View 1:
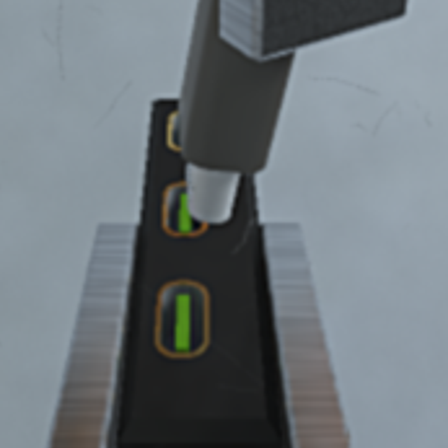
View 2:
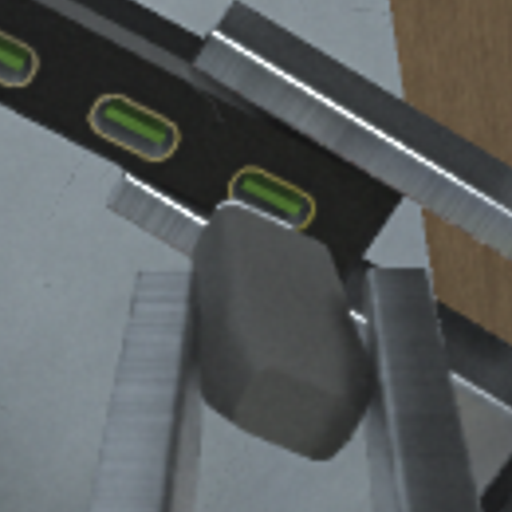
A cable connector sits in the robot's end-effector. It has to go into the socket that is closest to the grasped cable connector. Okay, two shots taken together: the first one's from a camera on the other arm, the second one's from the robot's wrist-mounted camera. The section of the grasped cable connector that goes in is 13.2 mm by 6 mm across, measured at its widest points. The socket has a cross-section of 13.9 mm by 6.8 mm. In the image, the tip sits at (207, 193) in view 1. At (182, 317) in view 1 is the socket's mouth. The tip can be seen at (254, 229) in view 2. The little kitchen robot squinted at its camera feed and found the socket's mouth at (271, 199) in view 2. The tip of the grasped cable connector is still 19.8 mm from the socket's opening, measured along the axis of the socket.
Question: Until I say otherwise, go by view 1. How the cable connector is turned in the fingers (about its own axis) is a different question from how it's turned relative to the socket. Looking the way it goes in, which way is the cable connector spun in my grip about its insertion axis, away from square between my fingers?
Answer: Clockwise
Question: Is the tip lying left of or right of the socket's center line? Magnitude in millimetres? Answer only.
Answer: 3.8 mm right
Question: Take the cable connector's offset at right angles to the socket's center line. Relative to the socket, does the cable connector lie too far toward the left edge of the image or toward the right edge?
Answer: It lies too far toward the right edge.
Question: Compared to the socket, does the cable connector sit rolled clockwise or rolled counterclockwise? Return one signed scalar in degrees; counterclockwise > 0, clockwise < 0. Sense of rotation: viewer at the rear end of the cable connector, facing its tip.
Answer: 3
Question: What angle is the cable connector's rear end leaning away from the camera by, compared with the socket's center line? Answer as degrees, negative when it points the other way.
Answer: -1
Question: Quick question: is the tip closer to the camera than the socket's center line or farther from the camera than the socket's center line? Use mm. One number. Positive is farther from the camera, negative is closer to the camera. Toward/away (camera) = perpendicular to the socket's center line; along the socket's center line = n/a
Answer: 5.1
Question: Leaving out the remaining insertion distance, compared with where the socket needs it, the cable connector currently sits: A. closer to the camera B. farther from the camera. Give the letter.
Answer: B
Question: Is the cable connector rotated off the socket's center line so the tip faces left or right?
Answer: left
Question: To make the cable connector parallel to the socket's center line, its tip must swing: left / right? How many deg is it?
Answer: 10° right
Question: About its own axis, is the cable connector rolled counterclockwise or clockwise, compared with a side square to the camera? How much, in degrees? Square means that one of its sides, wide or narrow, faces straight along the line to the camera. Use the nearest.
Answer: 11° counterclockwise
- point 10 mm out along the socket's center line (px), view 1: (182, 267)
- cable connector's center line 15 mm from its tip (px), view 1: (225, 109)
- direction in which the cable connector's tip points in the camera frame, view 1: [-0.17, 0.87, 0.46]
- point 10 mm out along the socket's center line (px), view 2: (271, 230)
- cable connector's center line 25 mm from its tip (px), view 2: (270, 302)
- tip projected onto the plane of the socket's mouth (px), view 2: (256, 168)
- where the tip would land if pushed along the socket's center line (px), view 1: (206, 292)
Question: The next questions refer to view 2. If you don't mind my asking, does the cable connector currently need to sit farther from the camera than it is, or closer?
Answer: farther
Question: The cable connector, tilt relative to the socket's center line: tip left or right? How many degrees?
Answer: 6° left
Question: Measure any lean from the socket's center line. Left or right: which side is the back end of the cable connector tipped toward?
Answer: Right
